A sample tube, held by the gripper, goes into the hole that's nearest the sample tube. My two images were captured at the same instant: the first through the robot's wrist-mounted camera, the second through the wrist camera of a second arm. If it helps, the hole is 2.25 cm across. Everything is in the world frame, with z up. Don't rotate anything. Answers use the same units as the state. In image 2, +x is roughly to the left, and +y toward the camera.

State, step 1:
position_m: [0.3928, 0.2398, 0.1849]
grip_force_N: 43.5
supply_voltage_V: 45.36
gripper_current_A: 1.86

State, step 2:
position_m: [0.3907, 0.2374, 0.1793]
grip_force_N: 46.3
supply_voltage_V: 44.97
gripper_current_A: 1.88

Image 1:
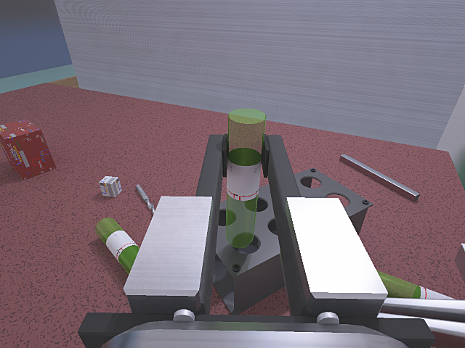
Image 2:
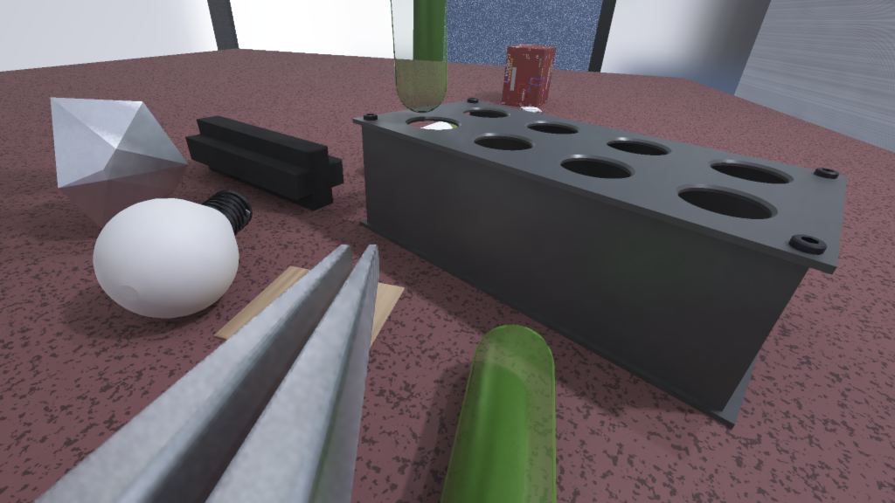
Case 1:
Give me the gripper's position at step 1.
[0.3928, 0.2398, 0.1849]
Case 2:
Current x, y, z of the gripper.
[0.3907, 0.2374, 0.1793]
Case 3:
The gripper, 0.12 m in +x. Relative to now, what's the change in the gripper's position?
[0.1200, 0.0000, 0.0000]
